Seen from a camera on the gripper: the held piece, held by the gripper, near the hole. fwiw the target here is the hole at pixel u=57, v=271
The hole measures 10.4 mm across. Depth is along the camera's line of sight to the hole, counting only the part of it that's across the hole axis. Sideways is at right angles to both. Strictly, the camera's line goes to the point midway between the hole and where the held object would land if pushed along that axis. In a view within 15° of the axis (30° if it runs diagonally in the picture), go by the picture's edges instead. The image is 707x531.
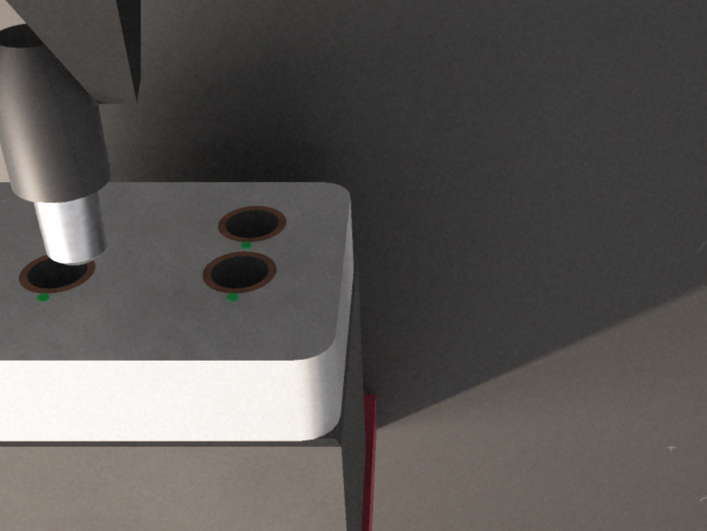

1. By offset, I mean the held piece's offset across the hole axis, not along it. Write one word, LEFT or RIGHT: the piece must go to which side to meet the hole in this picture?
LEFT

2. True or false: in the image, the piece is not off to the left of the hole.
True

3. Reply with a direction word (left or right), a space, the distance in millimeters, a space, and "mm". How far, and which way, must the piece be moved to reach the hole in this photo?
left 4 mm

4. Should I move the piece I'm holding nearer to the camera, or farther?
I should move it farther.

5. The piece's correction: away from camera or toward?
Away from the camera.
